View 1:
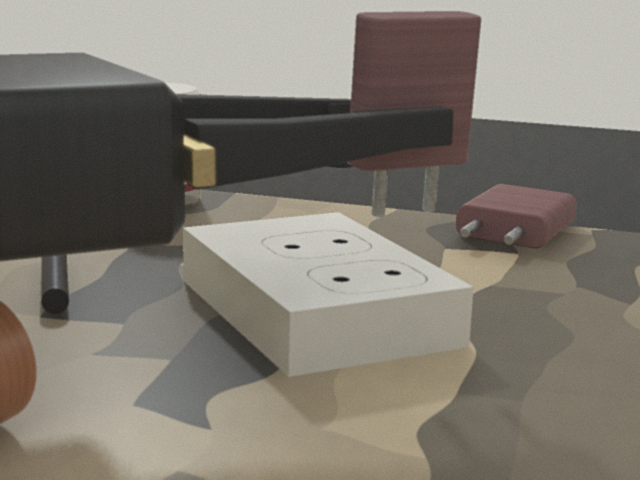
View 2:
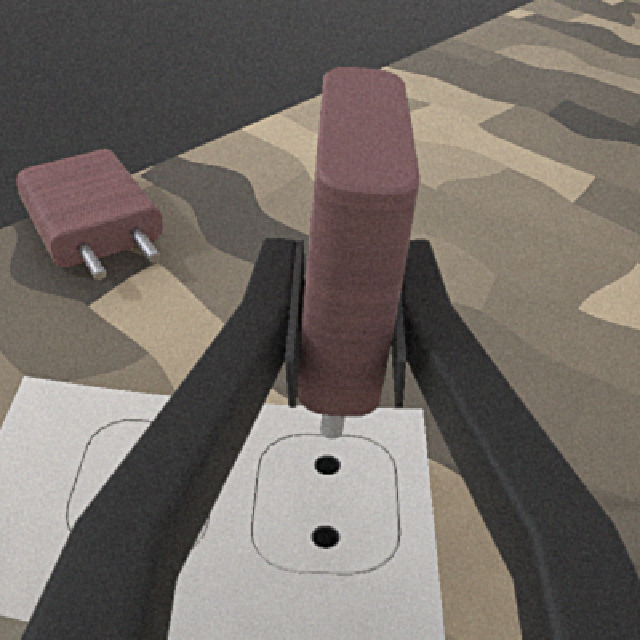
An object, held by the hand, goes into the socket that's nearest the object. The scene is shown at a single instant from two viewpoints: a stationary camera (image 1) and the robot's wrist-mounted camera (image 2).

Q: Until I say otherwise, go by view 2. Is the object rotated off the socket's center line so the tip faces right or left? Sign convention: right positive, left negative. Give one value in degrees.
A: -3.1
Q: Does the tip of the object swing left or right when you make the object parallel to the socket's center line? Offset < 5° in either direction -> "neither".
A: neither
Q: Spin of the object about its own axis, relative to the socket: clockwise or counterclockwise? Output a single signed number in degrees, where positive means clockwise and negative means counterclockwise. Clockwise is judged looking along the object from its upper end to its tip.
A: 0.0
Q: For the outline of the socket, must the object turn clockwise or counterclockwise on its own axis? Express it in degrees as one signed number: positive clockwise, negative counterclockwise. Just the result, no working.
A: 0.0
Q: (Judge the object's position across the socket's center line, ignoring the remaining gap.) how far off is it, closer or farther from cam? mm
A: farther, 12 mm
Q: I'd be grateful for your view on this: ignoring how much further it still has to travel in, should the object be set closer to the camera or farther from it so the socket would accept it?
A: closer
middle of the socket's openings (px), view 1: [367, 276]
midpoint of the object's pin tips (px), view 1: [403, 213]
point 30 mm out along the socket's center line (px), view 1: [371, 186]
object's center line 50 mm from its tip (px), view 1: [416, 60]
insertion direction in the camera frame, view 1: [-0.03, 0.96, 0.29]
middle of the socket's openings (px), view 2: [326, 499]
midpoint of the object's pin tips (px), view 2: [332, 396]
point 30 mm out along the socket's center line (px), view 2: [330, 411]
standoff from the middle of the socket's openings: 20 mm
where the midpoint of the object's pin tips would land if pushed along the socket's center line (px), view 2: [329, 455]
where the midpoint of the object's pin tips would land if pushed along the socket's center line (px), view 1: [400, 272]
